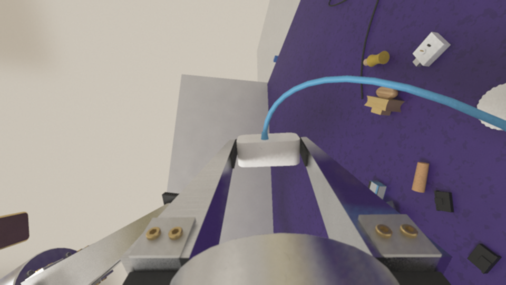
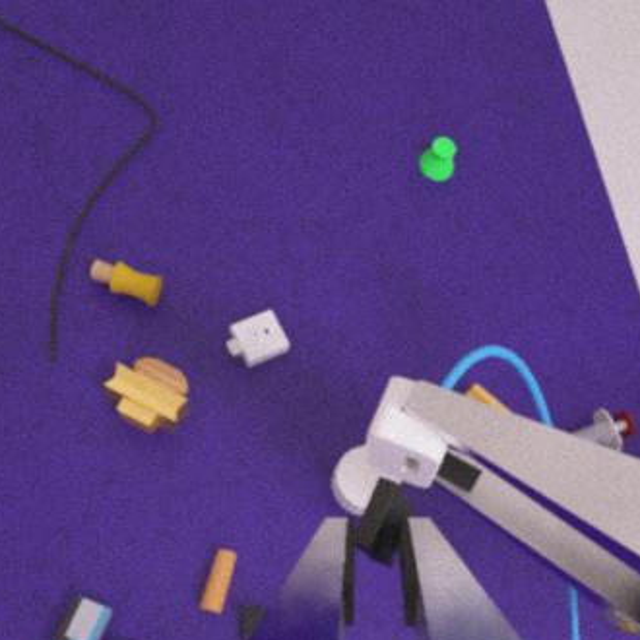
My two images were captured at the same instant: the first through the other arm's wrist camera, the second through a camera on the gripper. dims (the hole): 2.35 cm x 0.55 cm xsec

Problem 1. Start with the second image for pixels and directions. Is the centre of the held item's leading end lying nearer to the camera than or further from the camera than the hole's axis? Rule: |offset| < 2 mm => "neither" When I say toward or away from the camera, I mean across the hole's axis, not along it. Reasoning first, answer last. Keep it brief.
The second image: leading end at (398, 493), hole at (410, 466)
The first image: leading end at (174, 194), hole at (265, 162)
Let g be the gap along the axis, d the offset away from the second image's camera, and s the offset to the right in the second image
s ≈ -0.3 mm
In the second image it looks 7.0 mm out along the axis: 0.97 g + 0.22 d = 7.0
In the first image it looks -83.8 mm across the axis (right is positive): 1.0 d + 0.05 s = -83.8
Solving: g = 26.2 mm, d = -83.8 mm
Answer: Nearer

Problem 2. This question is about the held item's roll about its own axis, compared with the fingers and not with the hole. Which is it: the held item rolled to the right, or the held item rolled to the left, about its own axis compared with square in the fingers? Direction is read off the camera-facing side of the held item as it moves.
Left

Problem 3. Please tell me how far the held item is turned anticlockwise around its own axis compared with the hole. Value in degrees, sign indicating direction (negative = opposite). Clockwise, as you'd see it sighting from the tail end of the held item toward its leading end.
+15
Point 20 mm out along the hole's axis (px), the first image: (266, 183)
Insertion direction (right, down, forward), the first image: [-0.05, -0.96, -0.29]
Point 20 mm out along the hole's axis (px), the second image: (389, 517)
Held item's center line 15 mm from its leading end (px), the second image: (373, 550)
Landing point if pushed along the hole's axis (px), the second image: (439, 393)
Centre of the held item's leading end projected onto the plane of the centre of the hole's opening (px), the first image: (169, 167)
